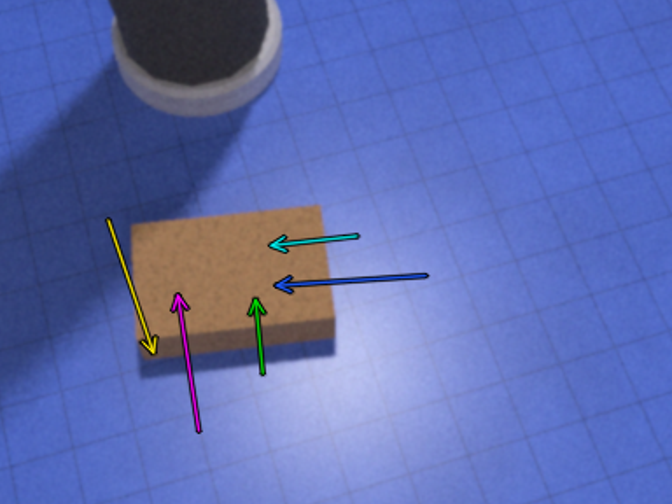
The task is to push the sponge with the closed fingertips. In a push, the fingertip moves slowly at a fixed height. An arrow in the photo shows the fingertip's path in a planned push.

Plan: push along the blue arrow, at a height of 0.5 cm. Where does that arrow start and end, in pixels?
From (426, 275) to (276, 285)

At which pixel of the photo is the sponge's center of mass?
(233, 281)

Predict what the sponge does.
It slides along with almost no turn.
